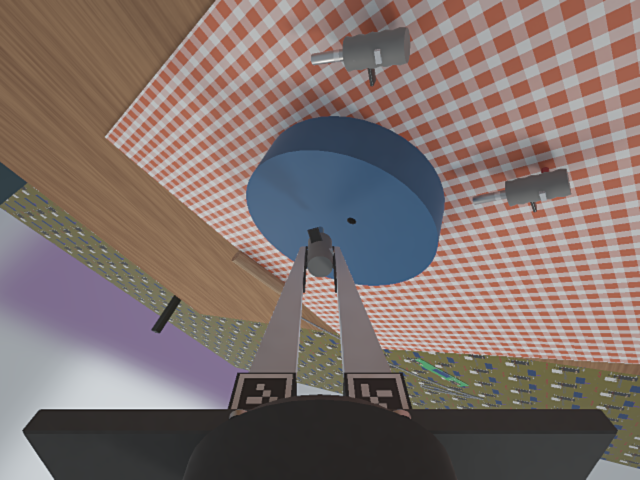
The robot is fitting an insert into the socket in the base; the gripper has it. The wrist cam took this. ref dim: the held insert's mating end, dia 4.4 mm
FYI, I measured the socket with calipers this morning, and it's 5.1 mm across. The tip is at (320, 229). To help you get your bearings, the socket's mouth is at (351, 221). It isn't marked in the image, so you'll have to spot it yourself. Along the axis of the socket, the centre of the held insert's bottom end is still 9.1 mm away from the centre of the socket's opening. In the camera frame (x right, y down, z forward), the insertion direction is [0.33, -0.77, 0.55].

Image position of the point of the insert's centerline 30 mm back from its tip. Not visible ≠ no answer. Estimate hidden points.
(320, 257)
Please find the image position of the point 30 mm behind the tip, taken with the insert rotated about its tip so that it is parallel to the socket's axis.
(300, 274)
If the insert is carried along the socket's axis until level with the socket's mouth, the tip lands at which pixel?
(325, 218)
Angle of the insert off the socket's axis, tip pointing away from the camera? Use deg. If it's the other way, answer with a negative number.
30.5
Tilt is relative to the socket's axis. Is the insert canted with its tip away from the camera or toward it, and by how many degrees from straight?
Tip away from the camera, 30.5°
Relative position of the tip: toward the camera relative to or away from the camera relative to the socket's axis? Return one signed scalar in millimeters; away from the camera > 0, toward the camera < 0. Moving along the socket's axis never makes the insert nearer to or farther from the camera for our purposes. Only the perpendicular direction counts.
6.6
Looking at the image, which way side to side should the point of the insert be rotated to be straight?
Right
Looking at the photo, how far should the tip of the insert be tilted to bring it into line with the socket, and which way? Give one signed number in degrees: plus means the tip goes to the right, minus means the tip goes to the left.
11.5°
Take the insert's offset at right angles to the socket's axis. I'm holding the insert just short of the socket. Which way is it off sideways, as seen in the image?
Left.
